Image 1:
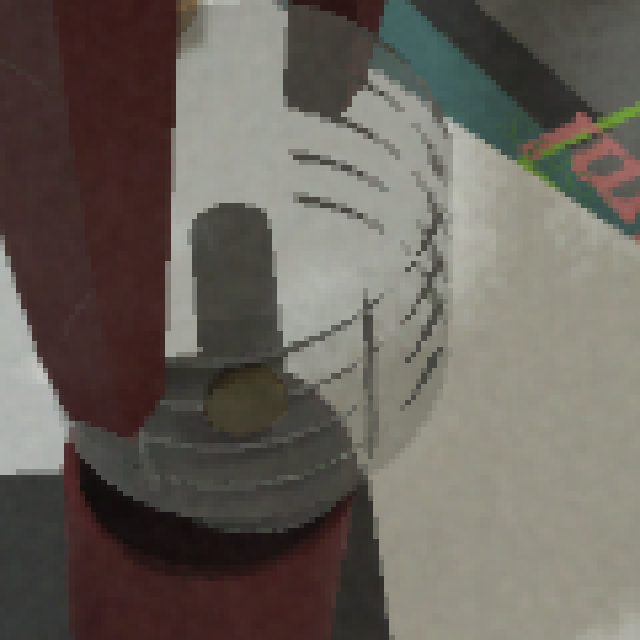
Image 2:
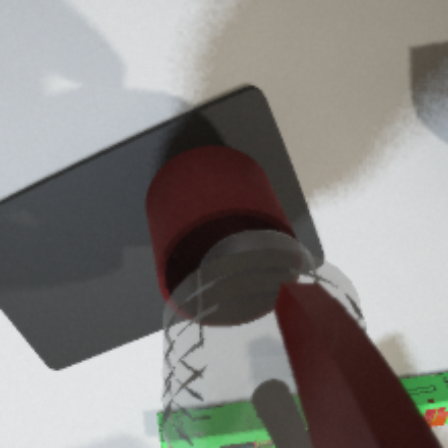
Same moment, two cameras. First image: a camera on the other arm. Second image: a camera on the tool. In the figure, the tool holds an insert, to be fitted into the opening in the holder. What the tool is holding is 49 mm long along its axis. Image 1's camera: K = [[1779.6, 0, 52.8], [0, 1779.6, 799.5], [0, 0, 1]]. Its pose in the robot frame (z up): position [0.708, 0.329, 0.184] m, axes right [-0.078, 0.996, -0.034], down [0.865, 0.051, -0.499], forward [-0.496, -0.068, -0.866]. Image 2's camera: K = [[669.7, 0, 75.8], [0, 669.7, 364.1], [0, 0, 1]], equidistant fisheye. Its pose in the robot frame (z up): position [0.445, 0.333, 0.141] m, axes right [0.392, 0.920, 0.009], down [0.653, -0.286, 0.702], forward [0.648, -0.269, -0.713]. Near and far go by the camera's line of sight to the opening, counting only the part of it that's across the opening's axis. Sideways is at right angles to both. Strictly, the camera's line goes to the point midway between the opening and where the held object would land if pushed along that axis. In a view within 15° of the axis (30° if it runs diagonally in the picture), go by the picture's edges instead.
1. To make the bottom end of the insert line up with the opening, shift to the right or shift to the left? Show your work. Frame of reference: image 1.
Tip at x=258, y=439, opening at x=209, y=462
Gap along the axis ≈ 4.2 mm
Pushed straight in, it lands at x=256, y=460
Its miss has a component of 46.7 px to the right
Scale that way ≈ 7.74 px/mm
Offset = 46.7 / 7.74 = 6.0 mm
So: left
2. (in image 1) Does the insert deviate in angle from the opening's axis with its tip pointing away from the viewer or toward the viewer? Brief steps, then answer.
Tip at x=258, y=439
30 mm back along its center line: x=236, y=278
If it were straight, that would be at x=275, y=260
The difference has a component of 17.7 px toward the viewer
At about 6.36 px/mm, that's 17.7 / 6.36 = 2.8 mm
Its tail end leans asin(2.8 / 30) = 5° that way, so its tip points away from the viewer
So: away
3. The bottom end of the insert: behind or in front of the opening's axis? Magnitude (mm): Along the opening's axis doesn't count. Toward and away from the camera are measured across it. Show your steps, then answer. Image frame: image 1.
Image 1: tip at x=258, y=439, opening at x=209, y=462
Image 2: tip at x=256, y=272, opening at x=231, y=271
Let g be the gap along the axis, d the offset away from image 1's camera, and s the offset to the right in image 1
s ≈ 6.0 mm
In image 1 it looks 3.2 mm out along the axis: 0.65 g + 0.76 d - 0.01 s = 3.2
In image 2 it looks 2.1 mm out along the axis: 0.62 g - 0.78 d + 0.01 s = 2.1
Solving: g = 4.2 mm, d = 0.7 mm
So: behind, 0.7 mm
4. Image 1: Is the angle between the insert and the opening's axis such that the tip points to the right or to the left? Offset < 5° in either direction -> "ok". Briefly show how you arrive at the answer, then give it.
Tip at x=258, y=439
30 mm back along its center line: x=236, y=278
If it were straight, that would be at x=275, y=260
The difference has a component of 37.8 px to the left
At about 8.9 px/mm, that's 37.8 / 8.9 = 4.2 mm
Its tail end leans asin(4.2 / 30) = 8° that way, so its tip points to the right
So: right
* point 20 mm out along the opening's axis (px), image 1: x=216, y=351
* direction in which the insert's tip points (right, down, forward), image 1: [0.18, 0.42, 0.89]
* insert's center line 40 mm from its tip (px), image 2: x=271, y=405
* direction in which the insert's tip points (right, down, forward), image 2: [0.09, -0.79, 0.61]
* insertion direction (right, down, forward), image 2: [-0.01, -0.70, 0.71]
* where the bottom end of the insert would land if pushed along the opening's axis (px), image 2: x=252, y=263
